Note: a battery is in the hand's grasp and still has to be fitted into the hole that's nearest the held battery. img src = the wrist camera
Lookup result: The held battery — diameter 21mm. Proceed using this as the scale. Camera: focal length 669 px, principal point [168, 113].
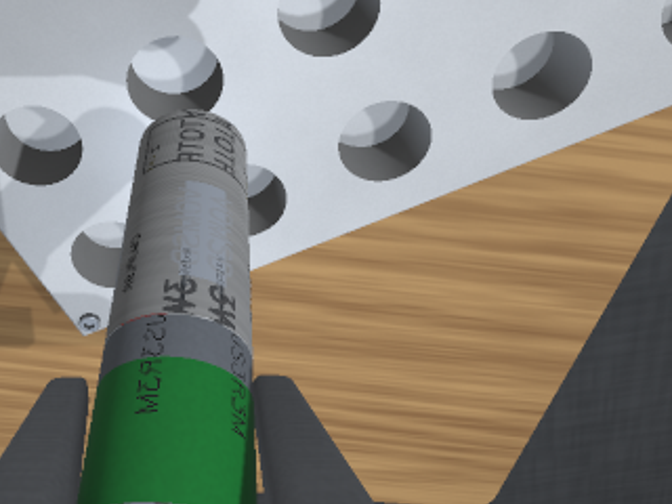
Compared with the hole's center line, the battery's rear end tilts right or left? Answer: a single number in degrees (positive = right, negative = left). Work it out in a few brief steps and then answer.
Leading end at [192, 151]
50 mm back along its center line: [175, 385]
If it were straight, that would be at [206, 350]
The difference has a component of 33.1 px left
At about 7.55 px/mm, that's 33.1 / 7.55 = 4.4 mm
Its rear end leans asin(4.4 / 50) = 5° that way, so its leading end points right
=> -5
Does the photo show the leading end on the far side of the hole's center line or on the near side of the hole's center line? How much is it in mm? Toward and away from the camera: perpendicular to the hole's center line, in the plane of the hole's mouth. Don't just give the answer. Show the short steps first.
Leading end at [192, 151], hole at [175, 81]
Gap along the axis ≈ 32.4 mm
Pushed straight in, it lands at [187, 81]
Its miss has a component of 0.8 px to the far side
Scale that way ≈ 3.8 px/mm
Offset = 0.8 / 3.8 = 0.2 mm
=> far side, 0.2 mm
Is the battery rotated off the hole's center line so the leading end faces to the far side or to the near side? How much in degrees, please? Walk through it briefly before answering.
Leading end at [192, 151]
50 mm back along its center line: [175, 385]
If it were straight, that would be at [206, 350]
The difference has a component of 38.4 px to the far side
At about 5.36 px/mm, that's 38.4 / 5.36 = 7.2 mm
Its rear end leans asin(7.2 / 50) = 8° that way, so its leading end points to the near side
=> near side, 8 degrees
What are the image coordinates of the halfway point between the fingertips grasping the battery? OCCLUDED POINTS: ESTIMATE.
[170, 391]
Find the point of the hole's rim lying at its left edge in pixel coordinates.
[126, 84]
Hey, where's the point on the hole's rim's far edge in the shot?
[177, 124]
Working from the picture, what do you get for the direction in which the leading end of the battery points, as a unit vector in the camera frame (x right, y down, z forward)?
[0.08, -0.59, 0.81]
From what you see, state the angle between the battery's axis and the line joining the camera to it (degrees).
39 degrees
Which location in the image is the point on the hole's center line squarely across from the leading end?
[177, 151]
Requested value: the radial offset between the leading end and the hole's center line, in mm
3.0 mm
